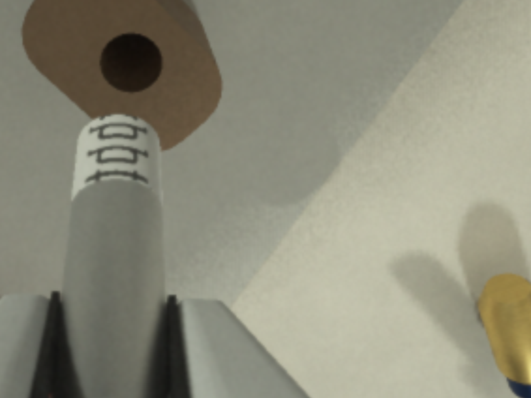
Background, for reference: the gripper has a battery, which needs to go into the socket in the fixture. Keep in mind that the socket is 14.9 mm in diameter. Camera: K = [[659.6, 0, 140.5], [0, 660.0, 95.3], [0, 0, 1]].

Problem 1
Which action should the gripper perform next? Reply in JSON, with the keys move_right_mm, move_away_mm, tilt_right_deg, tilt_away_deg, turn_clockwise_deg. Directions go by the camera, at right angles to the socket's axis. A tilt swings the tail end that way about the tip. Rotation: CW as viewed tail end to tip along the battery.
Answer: {"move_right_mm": 2.2, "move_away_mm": 0.2, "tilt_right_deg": 0, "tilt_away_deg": -15, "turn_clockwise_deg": 0}

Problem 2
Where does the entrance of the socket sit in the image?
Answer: [131, 63]

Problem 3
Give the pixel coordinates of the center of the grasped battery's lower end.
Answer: [118, 144]

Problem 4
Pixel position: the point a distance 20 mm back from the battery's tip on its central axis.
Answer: [115, 232]

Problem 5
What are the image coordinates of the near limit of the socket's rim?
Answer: [131, 33]

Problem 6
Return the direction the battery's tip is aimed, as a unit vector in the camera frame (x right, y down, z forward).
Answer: [-0.01, -0.60, 0.80]
